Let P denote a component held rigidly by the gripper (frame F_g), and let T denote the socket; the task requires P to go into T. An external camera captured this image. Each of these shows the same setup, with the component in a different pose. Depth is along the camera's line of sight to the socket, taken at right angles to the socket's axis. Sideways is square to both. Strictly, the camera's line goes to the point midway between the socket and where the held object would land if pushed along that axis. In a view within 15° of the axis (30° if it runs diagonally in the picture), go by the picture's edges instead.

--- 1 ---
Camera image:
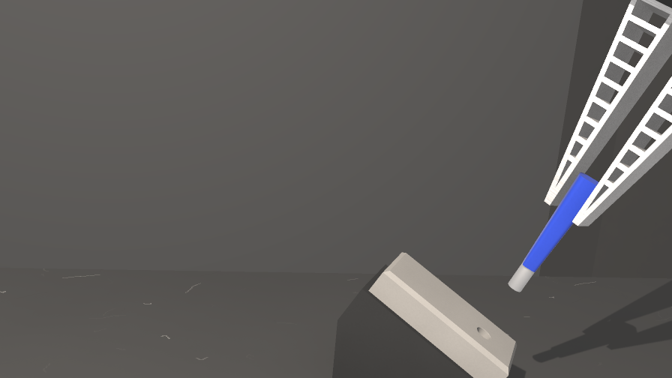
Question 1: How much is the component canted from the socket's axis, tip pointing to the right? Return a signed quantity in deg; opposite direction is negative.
6
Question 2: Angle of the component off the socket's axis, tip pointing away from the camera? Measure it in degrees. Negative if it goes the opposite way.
-1

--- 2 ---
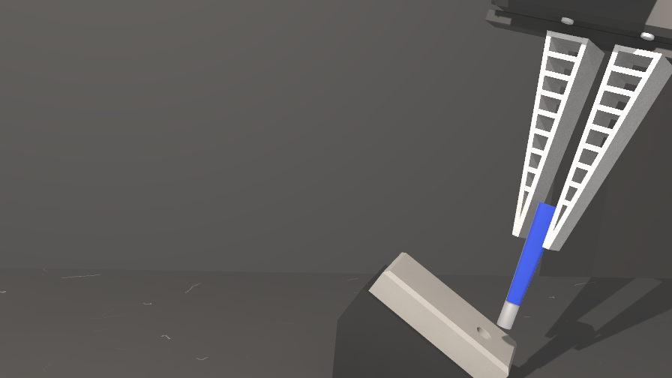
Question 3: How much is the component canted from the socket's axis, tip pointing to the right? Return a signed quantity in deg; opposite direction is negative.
20
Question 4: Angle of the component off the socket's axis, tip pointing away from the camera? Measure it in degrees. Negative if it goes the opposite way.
-9

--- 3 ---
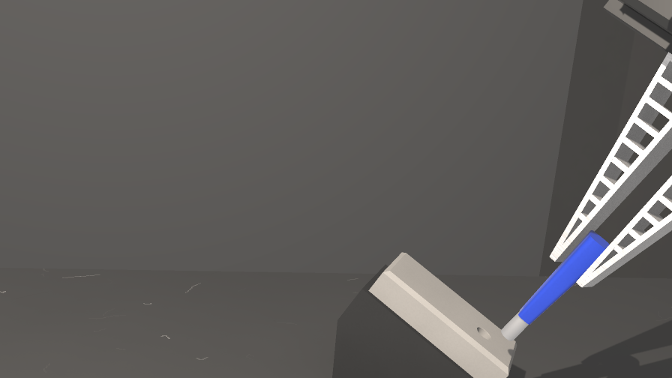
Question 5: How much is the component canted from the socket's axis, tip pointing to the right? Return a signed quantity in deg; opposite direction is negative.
-2
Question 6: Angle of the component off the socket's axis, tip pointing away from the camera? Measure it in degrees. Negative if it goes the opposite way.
0
